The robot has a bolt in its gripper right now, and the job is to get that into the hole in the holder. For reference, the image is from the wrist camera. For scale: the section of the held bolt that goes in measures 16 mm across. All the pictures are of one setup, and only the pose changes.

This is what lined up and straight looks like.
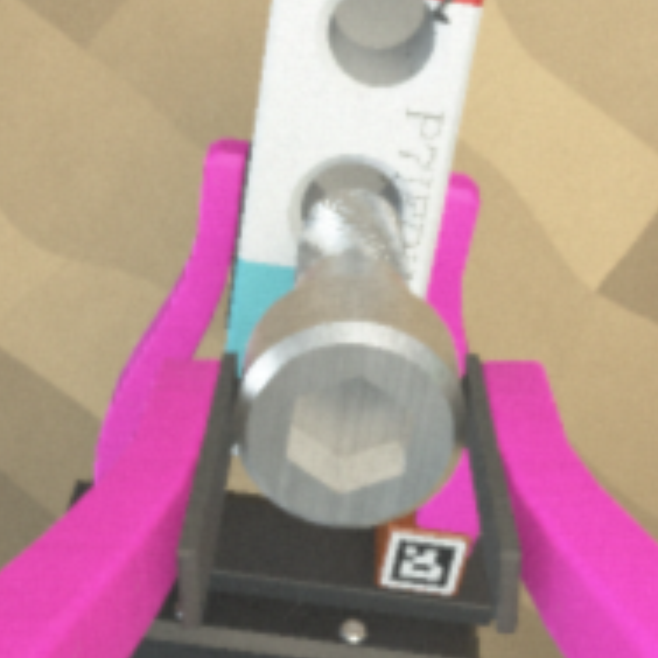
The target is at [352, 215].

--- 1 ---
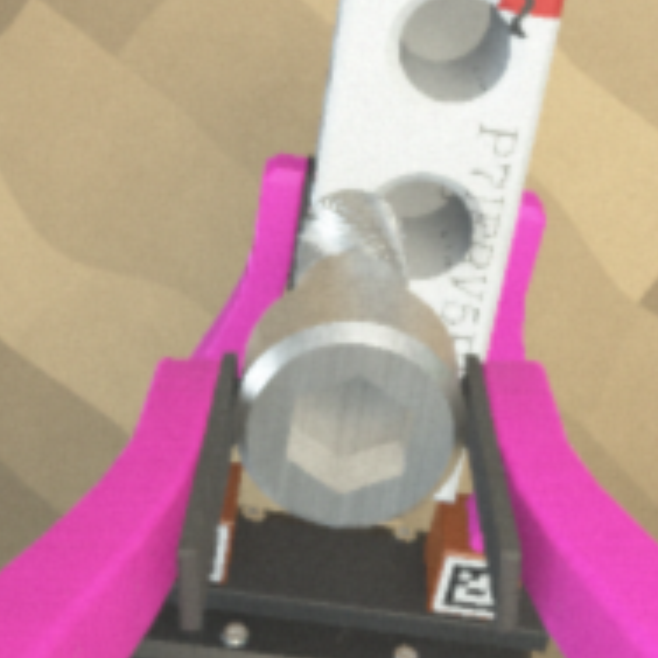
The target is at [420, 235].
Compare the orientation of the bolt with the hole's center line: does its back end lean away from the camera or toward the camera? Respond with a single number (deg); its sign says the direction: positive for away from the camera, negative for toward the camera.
0.0
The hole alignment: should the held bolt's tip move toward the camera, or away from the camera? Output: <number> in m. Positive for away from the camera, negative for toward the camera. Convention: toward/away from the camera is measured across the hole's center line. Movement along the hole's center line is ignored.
0.0014
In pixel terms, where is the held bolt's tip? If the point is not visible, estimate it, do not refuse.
[352, 235]
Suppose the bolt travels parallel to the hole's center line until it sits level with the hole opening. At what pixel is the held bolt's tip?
[352, 231]
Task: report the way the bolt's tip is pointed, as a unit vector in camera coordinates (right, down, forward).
[0.01, -0.35, 0.94]
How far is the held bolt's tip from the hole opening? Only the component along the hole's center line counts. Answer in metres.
0.0017 m
